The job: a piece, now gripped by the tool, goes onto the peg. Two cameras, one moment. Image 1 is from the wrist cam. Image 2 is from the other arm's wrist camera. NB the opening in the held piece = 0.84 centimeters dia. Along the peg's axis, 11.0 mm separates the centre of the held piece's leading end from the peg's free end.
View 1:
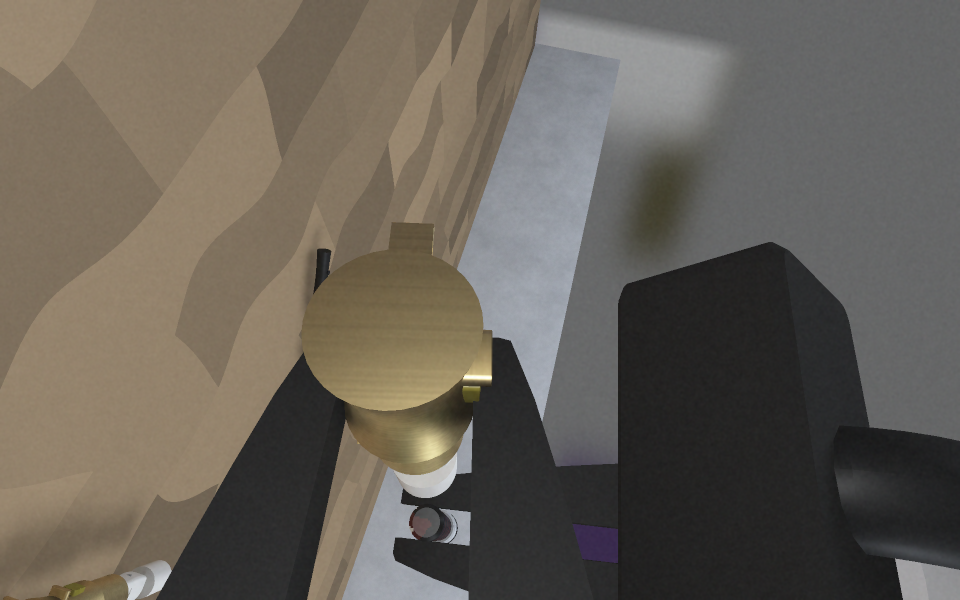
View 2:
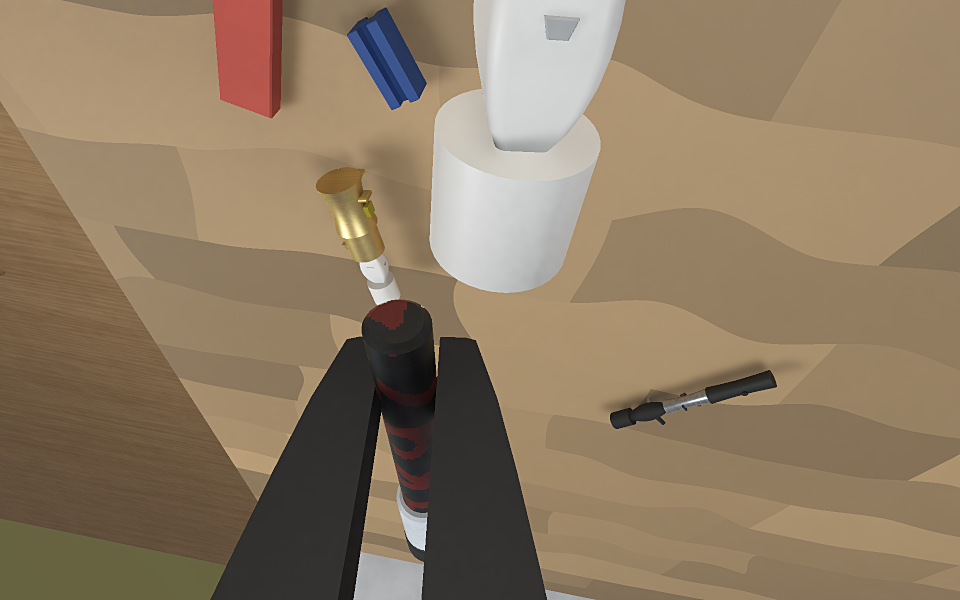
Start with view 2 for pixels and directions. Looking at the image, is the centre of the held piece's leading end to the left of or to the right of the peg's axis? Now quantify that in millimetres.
10.6 mm right

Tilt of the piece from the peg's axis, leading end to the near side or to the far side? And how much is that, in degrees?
1° to the far side

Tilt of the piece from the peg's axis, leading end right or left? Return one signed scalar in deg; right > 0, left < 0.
-5

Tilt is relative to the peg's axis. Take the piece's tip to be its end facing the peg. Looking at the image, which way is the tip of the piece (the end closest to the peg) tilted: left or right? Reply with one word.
left
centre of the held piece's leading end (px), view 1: [426, 466]
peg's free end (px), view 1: [426, 522]
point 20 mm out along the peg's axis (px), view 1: [417, 519]
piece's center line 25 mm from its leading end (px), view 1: [419, 434]
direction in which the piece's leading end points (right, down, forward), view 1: [-0.04, 0.49, 0.87]
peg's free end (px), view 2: [396, 321]
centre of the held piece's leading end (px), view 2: [497, 243]
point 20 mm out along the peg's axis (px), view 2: [370, 163]
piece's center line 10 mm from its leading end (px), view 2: [514, 152]
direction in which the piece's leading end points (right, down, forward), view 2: [-0.11, 0.64, 0.76]
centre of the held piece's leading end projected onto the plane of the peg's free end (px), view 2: [493, 317]
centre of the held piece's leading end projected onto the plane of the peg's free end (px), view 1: [430, 472]
